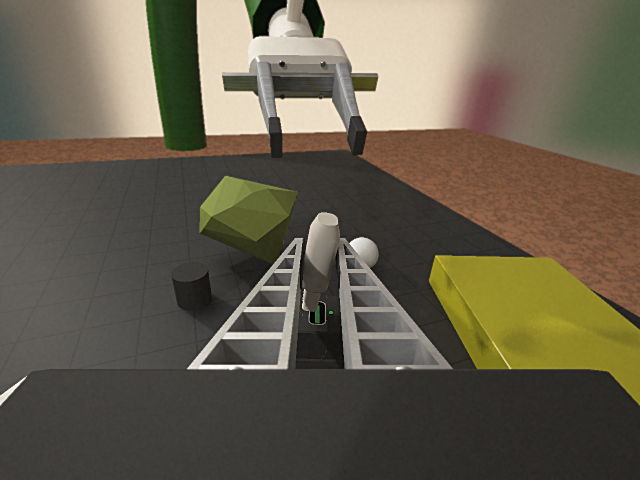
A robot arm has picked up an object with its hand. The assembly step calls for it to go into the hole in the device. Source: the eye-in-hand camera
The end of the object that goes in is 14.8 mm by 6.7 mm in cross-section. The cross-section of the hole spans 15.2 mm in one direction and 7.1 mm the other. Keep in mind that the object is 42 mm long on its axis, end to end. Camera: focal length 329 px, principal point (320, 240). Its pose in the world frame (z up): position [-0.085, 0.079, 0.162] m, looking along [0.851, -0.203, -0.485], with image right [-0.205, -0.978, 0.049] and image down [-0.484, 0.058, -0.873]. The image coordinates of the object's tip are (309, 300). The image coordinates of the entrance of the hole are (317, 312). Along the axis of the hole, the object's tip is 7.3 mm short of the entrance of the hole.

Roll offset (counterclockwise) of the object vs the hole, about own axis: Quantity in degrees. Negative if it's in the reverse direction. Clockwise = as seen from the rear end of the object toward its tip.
0.0

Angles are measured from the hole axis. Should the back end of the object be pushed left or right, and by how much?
Left, 7.9°

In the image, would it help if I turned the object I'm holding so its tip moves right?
Yes

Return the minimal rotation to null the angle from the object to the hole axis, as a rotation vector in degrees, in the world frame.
[-8, 2, 0]

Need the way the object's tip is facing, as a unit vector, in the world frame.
[0.03, 0.13, -0.99]

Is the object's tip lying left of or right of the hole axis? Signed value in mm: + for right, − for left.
-3.9

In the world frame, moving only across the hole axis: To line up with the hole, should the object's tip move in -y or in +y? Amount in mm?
-y, 3.9 mm

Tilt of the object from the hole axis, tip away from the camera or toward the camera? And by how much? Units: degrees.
away, 0.3°

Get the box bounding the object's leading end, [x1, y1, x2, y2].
[301, 290, 317, 312]

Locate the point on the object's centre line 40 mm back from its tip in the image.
(326, 224)

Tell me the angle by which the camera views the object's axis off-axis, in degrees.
50.5°

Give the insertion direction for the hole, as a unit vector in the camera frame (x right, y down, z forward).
[-0.05, 0.87, 0.48]

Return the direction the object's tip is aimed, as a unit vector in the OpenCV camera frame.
[-0.19, 0.86, 0.48]

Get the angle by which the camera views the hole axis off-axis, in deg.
48.5°

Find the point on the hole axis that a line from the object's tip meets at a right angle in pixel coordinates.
(318, 300)

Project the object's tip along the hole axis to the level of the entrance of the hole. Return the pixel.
(309, 312)
